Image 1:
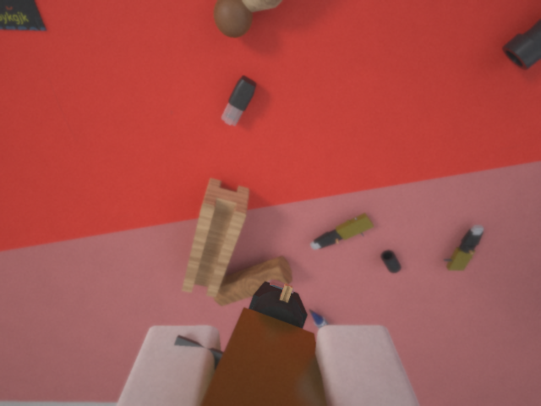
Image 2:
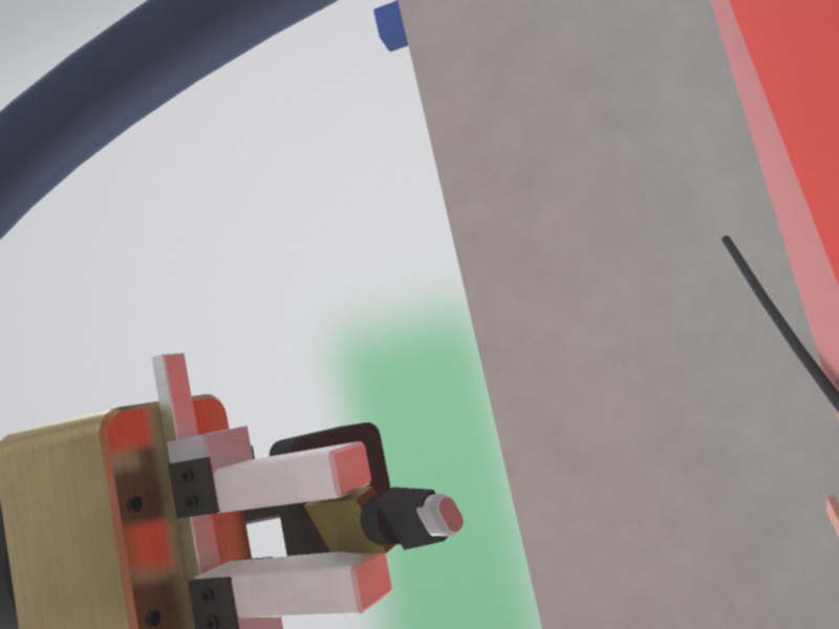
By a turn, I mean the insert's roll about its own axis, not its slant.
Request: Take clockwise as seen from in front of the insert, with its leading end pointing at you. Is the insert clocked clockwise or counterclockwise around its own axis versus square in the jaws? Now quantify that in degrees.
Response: Counterclockwise, 19°
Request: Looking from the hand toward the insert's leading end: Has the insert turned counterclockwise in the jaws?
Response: No
